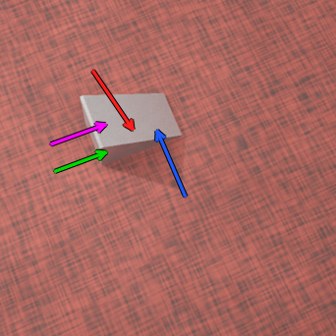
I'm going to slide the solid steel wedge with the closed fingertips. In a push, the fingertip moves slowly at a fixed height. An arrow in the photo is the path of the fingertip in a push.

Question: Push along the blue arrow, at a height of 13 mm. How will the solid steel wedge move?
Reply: It slides, and turns counterclockwise by about 25° (seen from above).
